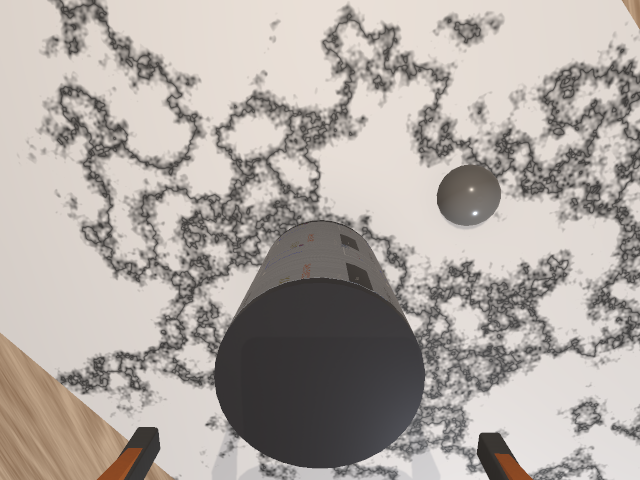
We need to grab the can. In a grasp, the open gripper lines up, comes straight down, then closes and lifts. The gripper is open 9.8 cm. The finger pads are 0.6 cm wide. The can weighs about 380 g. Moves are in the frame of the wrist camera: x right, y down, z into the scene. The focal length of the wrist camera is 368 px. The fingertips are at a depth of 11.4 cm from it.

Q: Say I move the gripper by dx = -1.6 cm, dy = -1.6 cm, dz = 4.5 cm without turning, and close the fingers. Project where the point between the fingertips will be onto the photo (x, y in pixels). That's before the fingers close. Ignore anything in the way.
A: [281, 345]

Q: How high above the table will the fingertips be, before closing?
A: 8.0 cm

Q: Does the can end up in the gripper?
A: No

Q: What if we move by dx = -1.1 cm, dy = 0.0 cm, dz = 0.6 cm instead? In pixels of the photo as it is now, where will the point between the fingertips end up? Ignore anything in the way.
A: [285, 430]

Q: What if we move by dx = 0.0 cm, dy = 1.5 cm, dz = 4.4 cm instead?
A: [318, 418]

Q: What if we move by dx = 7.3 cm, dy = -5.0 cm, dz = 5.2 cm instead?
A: [480, 266]

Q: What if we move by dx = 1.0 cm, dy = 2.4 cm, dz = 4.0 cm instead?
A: [343, 447]

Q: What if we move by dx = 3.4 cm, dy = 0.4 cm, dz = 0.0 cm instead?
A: [426, 453]

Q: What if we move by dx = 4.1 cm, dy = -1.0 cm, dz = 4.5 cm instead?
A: [414, 361]

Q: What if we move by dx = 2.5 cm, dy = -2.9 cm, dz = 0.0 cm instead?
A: [398, 345]
